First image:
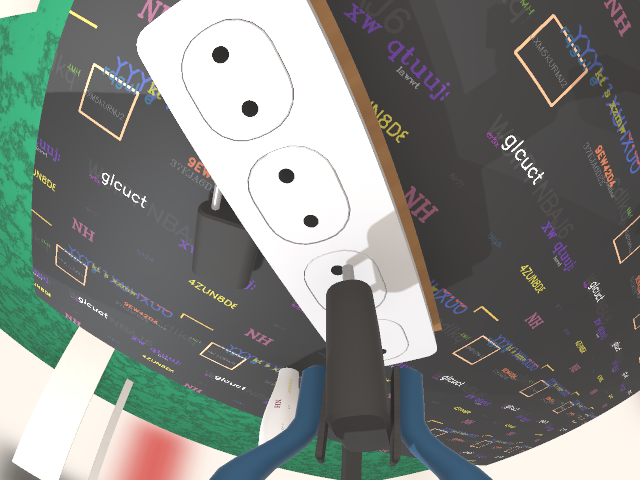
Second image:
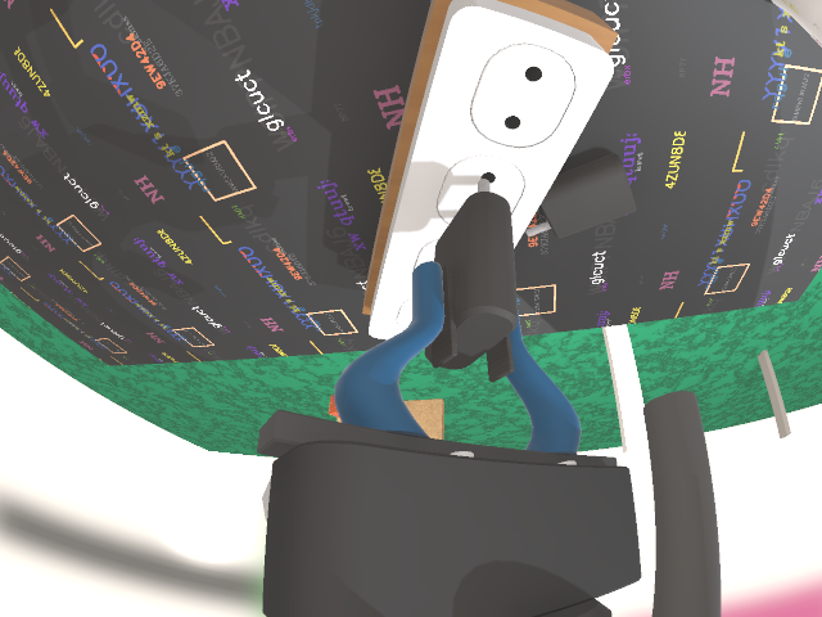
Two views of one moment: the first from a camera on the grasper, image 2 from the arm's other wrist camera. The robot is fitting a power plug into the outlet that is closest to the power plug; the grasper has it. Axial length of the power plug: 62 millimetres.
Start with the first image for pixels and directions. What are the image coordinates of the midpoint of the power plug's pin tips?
[352, 284]

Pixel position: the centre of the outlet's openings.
[346, 286]

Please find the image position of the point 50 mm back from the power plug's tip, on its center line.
[361, 398]

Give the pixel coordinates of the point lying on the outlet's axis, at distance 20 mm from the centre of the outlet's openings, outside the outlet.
[345, 324]

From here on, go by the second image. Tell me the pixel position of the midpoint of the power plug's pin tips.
[471, 199]

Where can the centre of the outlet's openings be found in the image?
[479, 196]

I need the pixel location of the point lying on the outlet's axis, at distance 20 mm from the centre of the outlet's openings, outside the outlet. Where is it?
[483, 234]

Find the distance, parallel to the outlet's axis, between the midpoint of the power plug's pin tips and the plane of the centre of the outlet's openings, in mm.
1.5 mm

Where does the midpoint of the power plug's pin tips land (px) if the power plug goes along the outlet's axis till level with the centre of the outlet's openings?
[471, 197]

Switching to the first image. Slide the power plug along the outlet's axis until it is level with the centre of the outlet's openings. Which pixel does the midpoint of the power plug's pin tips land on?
[352, 282]

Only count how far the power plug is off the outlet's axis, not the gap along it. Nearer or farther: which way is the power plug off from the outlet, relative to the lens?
Nearer

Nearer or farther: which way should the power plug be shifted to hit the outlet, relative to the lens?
Farther

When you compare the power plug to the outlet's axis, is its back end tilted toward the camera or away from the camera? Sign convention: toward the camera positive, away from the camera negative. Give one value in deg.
1.3

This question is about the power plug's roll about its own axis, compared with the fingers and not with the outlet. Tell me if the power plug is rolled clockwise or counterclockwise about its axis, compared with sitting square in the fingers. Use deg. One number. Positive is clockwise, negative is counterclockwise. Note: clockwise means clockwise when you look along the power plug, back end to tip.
-9.9

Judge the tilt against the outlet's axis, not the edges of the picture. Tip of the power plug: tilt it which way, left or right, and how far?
3.2° to the right

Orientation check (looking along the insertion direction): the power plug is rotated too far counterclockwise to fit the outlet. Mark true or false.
False

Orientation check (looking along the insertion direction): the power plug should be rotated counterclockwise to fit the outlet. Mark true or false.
True
